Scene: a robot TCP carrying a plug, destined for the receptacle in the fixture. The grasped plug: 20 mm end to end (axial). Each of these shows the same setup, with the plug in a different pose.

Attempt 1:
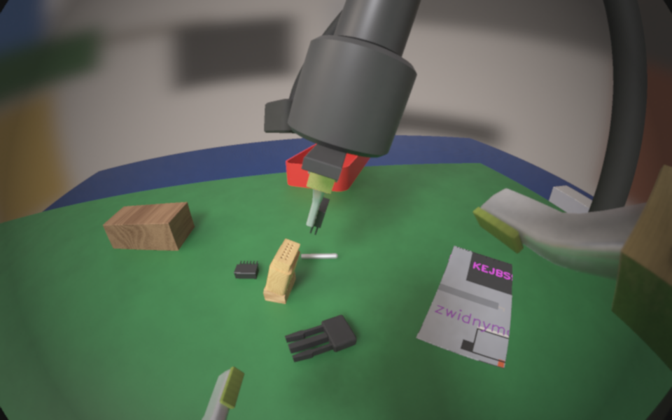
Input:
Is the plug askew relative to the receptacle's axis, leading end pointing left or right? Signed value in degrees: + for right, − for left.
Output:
+1.5

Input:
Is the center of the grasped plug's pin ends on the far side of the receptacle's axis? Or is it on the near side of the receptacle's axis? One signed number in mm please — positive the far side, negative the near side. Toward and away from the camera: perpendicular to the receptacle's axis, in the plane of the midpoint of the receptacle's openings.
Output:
+5.8

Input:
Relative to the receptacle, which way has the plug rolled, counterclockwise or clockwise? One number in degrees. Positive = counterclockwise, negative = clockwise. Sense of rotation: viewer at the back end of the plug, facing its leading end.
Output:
+1.6

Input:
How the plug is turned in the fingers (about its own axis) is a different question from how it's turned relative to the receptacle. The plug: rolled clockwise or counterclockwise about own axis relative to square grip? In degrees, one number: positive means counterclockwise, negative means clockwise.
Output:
0.0
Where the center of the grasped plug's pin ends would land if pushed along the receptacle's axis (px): (306, 252)

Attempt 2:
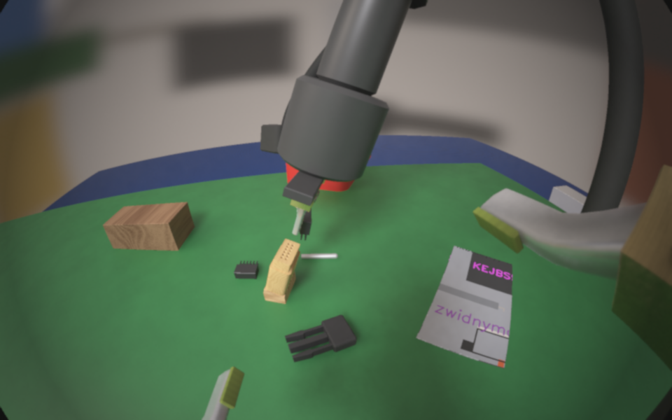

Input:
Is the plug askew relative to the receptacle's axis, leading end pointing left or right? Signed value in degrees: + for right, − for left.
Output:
+5.3

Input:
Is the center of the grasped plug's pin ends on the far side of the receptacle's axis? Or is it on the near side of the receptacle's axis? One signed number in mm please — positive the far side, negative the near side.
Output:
+27.6

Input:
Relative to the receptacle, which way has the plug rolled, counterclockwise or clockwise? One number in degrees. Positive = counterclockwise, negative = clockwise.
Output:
+15.2

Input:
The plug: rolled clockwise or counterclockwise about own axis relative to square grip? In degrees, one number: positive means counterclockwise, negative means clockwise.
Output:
+15.1
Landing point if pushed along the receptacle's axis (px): (303, 233)

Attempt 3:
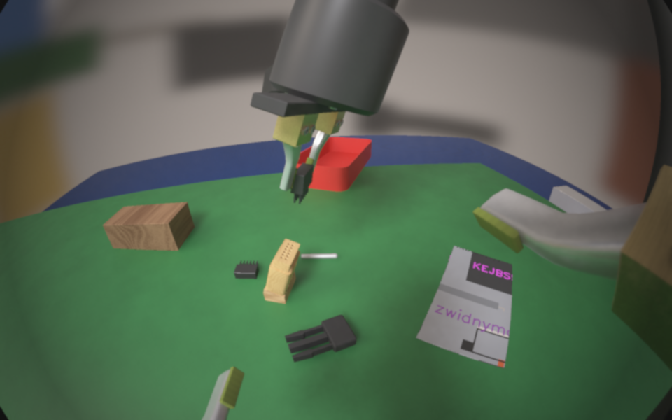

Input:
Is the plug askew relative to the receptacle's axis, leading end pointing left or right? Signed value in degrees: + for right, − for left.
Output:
+10.7

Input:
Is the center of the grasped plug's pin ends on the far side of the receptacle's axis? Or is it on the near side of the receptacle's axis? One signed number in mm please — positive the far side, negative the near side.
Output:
+2.0

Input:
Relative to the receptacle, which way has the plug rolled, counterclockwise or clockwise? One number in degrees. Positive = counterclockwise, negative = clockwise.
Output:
-1.8

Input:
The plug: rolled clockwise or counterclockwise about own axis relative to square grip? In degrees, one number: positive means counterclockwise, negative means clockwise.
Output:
+8.5
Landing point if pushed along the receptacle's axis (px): (286, 249)

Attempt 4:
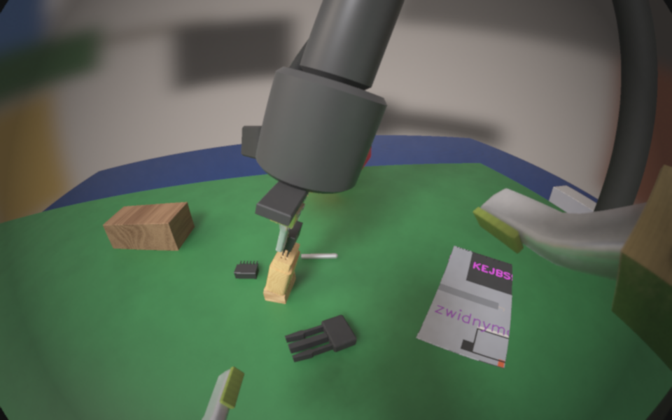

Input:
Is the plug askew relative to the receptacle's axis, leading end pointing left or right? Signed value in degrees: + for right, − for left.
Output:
0.0

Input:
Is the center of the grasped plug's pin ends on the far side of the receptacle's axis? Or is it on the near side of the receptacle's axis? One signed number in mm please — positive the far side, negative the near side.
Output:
0.0

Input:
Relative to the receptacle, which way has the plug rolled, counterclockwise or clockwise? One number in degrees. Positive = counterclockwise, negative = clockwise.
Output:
0.0

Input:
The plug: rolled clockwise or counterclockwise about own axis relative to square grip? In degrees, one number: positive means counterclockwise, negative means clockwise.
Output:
0.0
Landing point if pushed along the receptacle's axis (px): (287, 251)

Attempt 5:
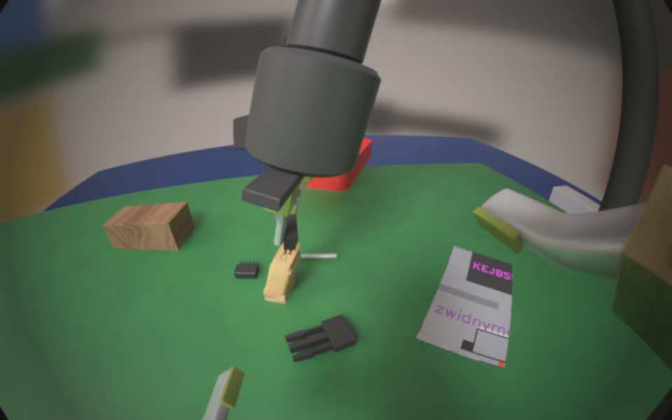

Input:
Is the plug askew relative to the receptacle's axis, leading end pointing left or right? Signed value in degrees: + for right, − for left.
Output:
+1.3

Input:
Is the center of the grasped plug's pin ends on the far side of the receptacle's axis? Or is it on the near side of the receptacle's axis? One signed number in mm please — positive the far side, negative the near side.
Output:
-7.2

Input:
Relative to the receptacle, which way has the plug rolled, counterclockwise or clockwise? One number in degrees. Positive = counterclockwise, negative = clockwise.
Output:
+22.6

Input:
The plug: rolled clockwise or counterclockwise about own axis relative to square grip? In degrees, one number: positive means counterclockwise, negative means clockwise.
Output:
+22.6
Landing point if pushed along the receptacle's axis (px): (283, 256)

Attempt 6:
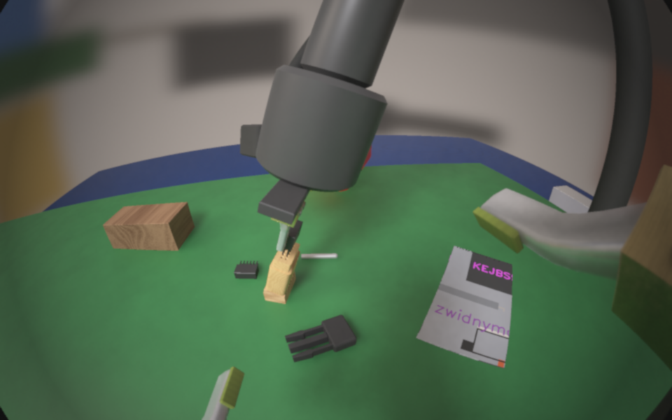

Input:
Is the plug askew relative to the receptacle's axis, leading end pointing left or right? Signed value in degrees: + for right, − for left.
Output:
+0.1

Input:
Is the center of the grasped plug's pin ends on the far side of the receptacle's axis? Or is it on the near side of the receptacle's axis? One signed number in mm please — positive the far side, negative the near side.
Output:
-0.2

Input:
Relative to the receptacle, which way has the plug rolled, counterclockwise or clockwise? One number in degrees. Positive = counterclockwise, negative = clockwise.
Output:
0.0

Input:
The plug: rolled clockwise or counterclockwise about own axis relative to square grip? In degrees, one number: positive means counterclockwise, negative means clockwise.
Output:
-1.3
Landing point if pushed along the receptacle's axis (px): (287, 251)

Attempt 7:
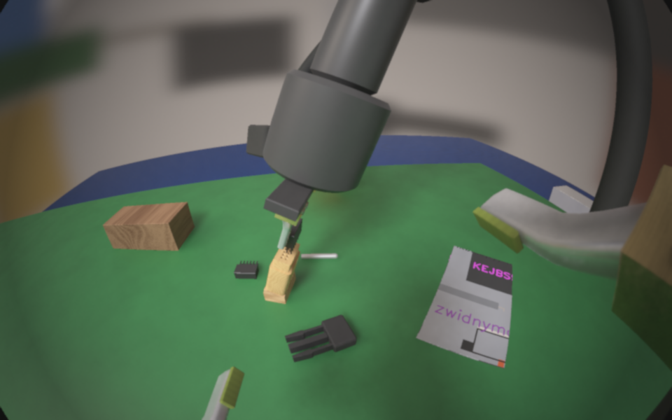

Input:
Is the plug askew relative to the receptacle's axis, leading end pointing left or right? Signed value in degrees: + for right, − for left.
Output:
+9.3

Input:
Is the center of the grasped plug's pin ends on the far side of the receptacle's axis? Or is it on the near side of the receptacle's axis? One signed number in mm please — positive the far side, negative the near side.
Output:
+5.5

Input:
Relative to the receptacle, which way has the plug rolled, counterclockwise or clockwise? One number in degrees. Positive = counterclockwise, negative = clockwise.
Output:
0.0

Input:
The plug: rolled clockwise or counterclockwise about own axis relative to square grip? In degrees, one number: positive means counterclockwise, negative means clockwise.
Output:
-0.7
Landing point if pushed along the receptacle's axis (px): (291, 247)

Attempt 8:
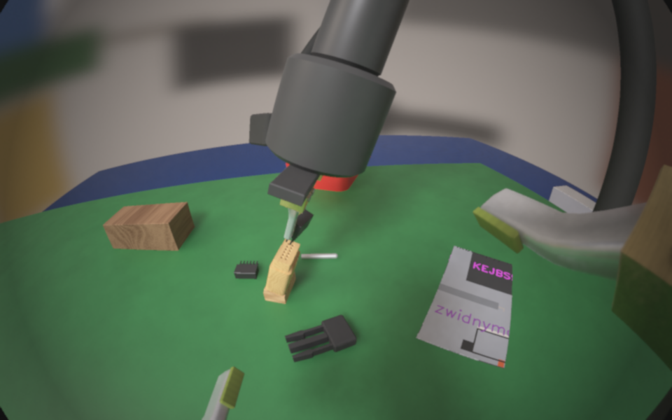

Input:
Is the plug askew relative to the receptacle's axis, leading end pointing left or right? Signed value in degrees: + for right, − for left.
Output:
-8.0

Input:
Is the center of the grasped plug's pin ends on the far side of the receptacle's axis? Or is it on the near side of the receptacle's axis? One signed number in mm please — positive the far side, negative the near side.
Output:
+4.7

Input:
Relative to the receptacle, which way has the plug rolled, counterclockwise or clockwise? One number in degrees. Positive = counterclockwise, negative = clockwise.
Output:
-11.1

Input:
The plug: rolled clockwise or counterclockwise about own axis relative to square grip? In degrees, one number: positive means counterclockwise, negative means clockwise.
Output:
-11.0
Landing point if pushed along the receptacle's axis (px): (290, 248)
